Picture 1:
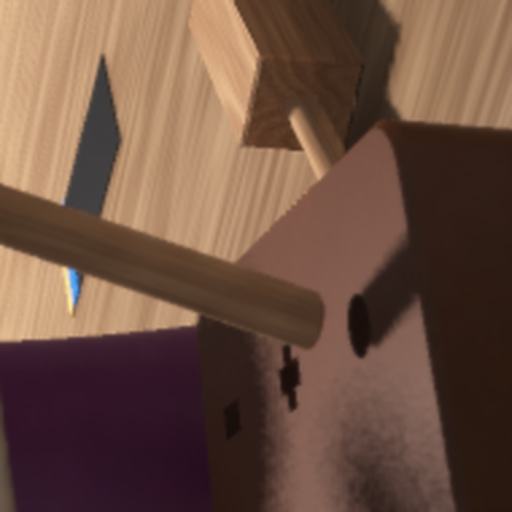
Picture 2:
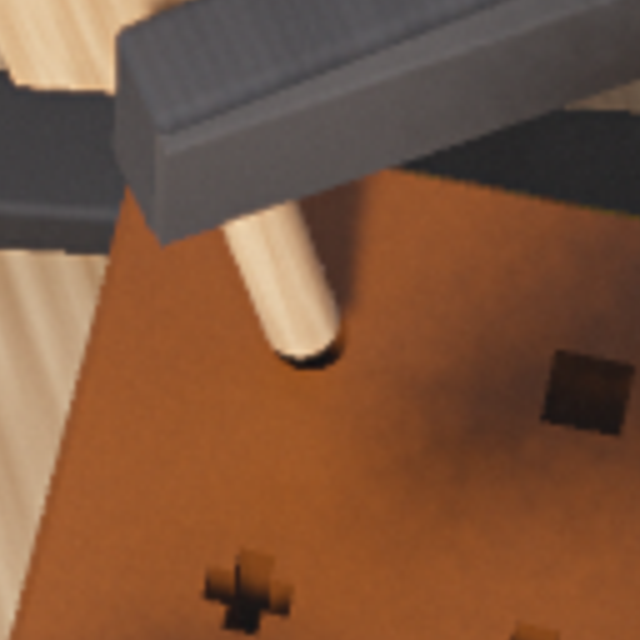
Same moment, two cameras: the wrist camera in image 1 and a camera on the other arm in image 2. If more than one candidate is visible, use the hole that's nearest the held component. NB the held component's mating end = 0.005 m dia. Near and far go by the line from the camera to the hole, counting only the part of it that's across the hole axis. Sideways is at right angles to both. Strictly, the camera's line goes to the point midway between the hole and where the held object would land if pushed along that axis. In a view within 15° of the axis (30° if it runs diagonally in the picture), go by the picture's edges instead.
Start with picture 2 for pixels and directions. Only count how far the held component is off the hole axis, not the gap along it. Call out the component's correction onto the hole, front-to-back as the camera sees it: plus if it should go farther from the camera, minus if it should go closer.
+1.0 mm

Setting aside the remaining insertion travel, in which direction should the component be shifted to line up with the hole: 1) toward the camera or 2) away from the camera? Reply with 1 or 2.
2

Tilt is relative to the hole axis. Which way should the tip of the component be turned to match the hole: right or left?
Left

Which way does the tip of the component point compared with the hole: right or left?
Right

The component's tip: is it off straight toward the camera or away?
Toward, by 3.9°.

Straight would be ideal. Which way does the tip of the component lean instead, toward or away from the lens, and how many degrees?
Toward the lens, 3.9°
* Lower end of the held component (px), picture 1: x=315, y=322
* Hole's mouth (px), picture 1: x=358, y=325
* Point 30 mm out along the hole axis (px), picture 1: x=20, y=301
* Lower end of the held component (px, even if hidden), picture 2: x=303, y=327
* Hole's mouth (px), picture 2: x=309, y=336
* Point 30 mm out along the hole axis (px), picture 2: x=327, y=114
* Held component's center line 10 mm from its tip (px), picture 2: x=273, y=248
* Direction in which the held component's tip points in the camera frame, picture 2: [0.24, 0.40, 0.88]
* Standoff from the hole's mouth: 3.4 mm
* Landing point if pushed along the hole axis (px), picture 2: x=302, y=349
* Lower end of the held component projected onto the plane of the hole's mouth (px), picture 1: x=353, y=325

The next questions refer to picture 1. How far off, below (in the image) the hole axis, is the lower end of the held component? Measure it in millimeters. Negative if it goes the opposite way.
0.0
